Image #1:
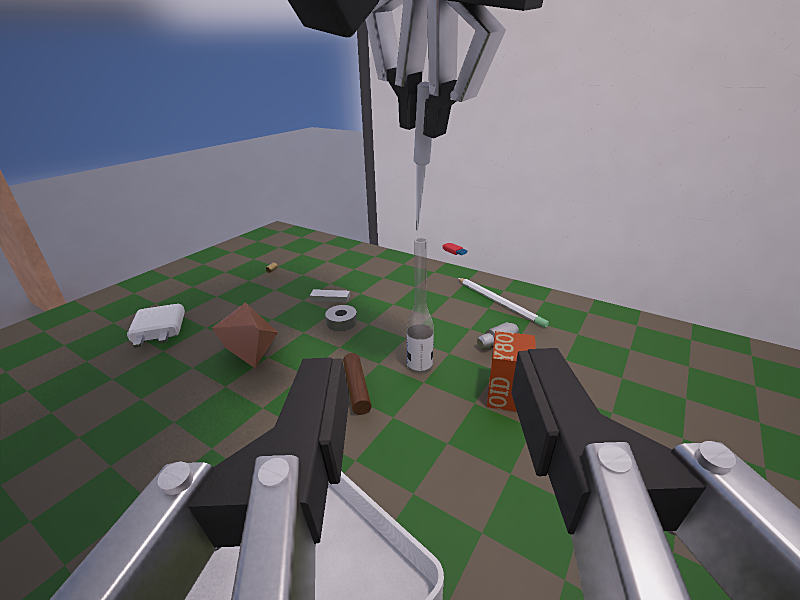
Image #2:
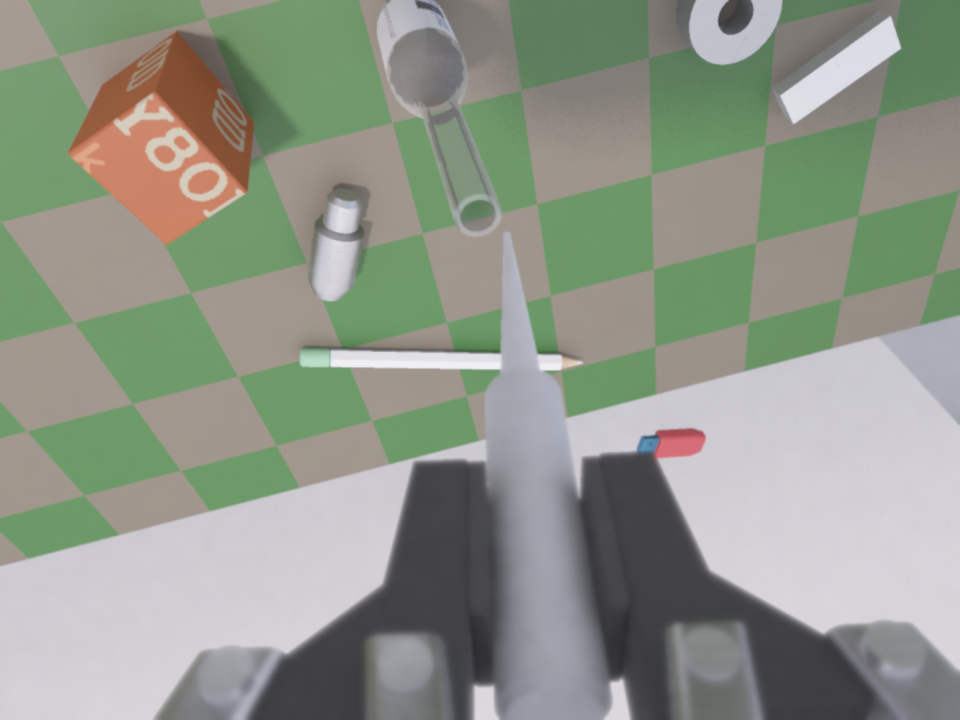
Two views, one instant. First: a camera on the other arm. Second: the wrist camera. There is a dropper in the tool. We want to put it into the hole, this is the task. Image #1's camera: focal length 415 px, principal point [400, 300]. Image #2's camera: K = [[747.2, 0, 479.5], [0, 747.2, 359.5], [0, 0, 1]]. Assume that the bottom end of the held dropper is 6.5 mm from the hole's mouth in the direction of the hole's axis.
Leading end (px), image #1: [417, 230]
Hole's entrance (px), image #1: [420, 240]
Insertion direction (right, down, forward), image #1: [0.02, 0.86, 0.51]
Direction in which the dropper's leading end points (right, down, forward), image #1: [-0.03, 0.75, 0.66]
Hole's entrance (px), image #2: [478, 215]
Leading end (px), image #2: [506, 234]
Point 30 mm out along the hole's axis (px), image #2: [508, 301]
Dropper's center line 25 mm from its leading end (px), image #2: [513, 297]
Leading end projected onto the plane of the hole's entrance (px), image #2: [500, 217]
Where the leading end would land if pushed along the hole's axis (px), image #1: [417, 238]

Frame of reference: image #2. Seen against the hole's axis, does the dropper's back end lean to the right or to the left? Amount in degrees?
7.2° left

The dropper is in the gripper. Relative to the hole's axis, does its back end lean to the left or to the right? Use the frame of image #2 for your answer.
Left

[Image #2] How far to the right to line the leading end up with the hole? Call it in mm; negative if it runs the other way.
-4.2

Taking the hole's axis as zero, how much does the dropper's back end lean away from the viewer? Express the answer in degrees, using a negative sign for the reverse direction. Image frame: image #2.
-8.8

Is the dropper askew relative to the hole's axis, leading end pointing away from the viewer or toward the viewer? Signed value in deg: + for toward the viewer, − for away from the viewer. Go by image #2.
-8.8

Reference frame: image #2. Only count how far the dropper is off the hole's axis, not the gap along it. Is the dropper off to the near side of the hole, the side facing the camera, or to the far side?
far

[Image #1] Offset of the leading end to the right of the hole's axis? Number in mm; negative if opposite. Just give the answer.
-2.9
